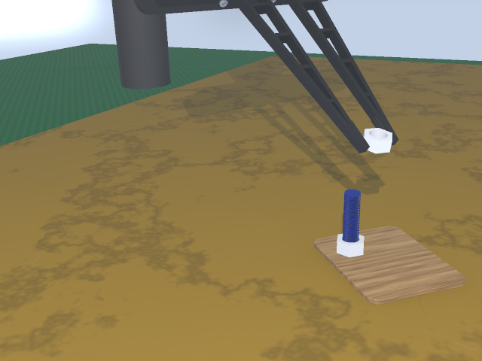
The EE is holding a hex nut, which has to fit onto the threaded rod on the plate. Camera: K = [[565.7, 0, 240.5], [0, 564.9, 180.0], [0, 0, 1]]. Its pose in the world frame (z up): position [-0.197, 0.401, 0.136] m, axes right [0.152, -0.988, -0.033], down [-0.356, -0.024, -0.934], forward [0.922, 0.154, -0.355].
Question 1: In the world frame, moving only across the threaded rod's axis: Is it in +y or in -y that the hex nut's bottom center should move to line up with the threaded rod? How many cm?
1.03 cm +y
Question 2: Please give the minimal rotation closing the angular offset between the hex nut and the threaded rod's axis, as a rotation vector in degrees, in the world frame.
[-7, 9, 0]
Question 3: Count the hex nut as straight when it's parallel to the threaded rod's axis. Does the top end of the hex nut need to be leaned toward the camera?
No
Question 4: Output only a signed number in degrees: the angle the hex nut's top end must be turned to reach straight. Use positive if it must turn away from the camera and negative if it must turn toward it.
9
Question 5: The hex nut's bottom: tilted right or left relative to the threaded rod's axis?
left
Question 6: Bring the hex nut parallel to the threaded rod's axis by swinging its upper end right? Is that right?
no
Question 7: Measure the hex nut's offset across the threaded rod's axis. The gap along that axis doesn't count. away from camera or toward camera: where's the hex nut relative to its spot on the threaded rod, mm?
away from camera, 8.6 mm
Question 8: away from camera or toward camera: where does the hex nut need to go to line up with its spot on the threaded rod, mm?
toward camera, 8.6 mm
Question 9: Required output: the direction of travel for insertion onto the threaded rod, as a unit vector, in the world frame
[0.00, 0.00, -1.00]
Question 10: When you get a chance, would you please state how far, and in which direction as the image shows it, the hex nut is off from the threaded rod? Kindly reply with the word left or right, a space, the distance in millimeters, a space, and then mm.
right 9.8 mm
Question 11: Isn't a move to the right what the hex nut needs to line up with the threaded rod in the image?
No
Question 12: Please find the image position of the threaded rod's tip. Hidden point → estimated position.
(352, 192)
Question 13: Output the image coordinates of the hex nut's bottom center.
(375, 147)
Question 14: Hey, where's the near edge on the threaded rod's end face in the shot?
(352, 195)
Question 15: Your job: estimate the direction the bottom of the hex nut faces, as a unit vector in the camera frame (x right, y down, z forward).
[-0.06, 0.86, 0.51]
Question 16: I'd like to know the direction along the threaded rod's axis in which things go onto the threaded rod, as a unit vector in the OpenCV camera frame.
[0.03, 0.93, 0.36]
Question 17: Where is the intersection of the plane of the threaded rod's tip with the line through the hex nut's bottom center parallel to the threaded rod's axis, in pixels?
(373, 186)
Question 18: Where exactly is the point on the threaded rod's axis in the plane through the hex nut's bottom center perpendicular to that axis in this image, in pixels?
(354, 151)
